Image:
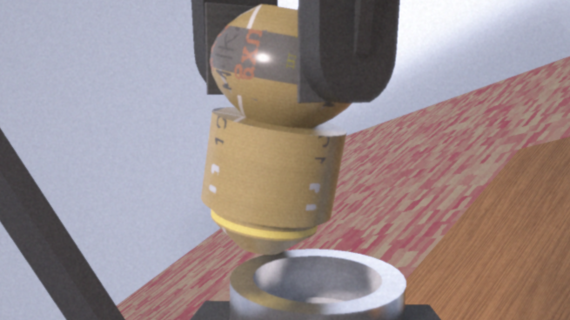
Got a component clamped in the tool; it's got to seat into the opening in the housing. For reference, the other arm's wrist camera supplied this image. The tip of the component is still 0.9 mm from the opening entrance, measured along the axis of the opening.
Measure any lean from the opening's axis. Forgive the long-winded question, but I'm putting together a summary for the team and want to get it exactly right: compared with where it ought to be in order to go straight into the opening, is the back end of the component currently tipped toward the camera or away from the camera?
Toward

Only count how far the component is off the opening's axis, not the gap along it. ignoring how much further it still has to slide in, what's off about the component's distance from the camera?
it's too far

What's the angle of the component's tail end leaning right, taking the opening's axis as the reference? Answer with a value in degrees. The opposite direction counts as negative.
9

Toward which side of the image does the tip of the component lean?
Left

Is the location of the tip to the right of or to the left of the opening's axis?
left

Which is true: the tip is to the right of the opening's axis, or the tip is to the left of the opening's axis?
left

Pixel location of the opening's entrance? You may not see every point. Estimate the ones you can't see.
x=317, y=276

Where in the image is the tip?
x=260, y=245

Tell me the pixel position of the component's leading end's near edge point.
x=259, y=254

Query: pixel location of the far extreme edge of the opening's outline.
x=314, y=255

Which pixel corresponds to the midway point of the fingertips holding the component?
x=286, y=97

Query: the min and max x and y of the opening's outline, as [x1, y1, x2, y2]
[253, 255, 382, 303]

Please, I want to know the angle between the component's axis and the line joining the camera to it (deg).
69°

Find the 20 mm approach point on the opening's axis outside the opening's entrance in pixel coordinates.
x=319, y=167

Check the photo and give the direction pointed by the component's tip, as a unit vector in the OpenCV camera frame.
[-0.16, 0.96, 0.23]

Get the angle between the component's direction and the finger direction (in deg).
9°

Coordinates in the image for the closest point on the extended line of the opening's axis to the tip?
x=317, y=272

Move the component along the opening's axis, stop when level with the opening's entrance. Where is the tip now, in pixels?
x=260, y=249
